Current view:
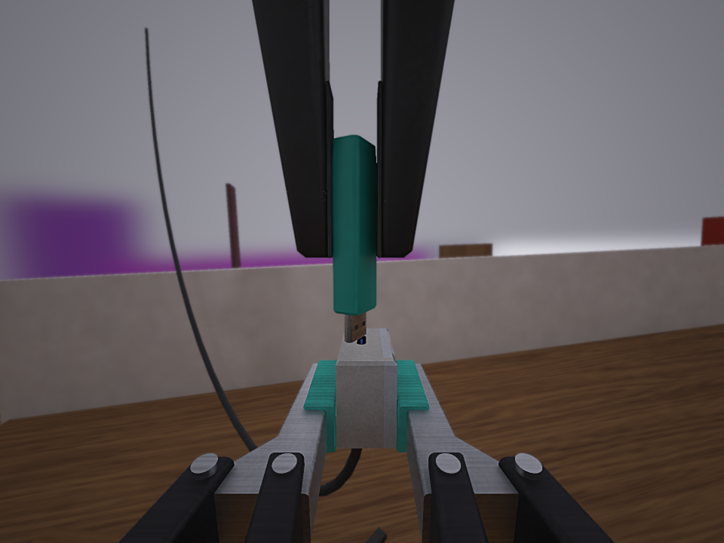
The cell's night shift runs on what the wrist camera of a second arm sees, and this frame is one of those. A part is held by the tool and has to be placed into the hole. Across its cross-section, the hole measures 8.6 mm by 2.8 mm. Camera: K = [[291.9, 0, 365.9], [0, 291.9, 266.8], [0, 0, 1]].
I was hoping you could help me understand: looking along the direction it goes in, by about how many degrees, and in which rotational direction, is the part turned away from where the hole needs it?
28° clockwise

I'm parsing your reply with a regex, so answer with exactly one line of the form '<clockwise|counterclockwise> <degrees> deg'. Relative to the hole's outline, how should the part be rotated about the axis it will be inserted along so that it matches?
counterclockwise 28 deg

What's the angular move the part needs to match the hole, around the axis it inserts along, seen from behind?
28 degrees counterclockwise

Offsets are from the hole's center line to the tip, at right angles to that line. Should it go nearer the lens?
No

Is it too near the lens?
Yes

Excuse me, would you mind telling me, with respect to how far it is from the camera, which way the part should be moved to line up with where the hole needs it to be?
Farther from the camera

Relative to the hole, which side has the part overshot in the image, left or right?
Left

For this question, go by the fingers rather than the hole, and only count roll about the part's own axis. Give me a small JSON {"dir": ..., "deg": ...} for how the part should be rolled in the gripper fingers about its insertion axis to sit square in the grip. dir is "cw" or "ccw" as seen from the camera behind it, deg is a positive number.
{"dir": "ccw", "deg": 28}

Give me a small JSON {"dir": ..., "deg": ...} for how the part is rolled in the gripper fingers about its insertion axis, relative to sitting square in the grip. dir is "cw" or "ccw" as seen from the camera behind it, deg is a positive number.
{"dir": "cw", "deg": 28}
